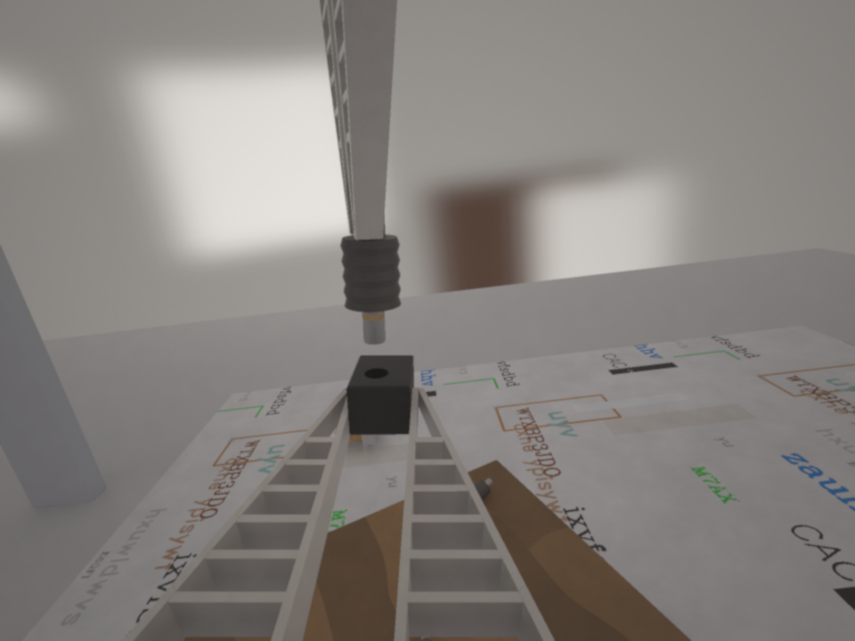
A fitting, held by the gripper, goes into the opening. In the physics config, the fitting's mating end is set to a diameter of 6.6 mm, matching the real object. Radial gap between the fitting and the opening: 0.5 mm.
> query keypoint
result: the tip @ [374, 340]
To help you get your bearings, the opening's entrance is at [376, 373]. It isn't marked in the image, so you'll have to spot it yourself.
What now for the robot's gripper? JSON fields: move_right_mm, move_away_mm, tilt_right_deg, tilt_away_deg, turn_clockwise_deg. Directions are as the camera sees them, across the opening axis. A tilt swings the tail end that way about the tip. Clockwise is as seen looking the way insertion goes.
{"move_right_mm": 0.0, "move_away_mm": 0.0, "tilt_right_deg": 0, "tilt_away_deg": 0, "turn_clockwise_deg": 0}
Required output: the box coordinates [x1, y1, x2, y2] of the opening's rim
[364, 368, 388, 378]
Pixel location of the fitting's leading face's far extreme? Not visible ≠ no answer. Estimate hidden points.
[374, 337]
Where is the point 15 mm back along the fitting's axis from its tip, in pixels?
[372, 292]
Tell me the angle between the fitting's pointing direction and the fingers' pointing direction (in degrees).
0.0
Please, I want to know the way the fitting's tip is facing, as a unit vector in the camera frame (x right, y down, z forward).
[0.00, 0.95, 0.31]
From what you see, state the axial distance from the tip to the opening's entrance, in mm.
11
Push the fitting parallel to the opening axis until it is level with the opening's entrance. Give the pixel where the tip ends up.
[376, 373]
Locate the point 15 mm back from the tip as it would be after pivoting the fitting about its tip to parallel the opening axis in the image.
[372, 292]
